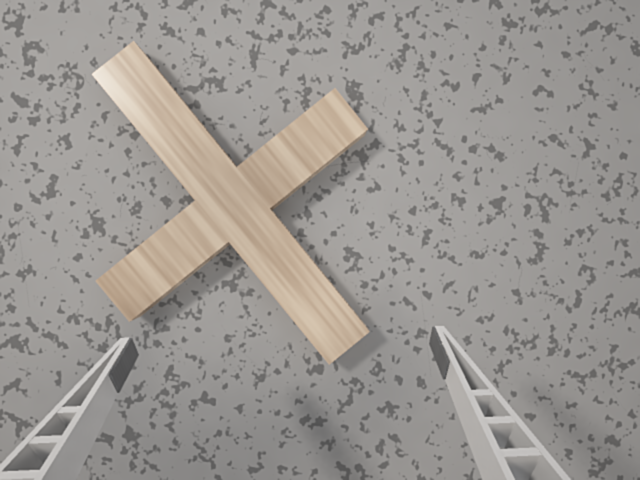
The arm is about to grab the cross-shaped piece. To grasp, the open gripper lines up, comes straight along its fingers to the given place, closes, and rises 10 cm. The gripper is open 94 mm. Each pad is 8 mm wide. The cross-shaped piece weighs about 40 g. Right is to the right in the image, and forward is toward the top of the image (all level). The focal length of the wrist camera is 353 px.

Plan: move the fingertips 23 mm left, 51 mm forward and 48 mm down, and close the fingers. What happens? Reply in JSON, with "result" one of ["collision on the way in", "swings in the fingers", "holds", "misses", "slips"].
{"result": "holds"}

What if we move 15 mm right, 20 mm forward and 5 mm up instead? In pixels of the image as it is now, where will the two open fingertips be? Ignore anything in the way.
(176, 285) and (485, 275)

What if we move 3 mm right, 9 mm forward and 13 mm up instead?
(122, 328) and (455, 316)
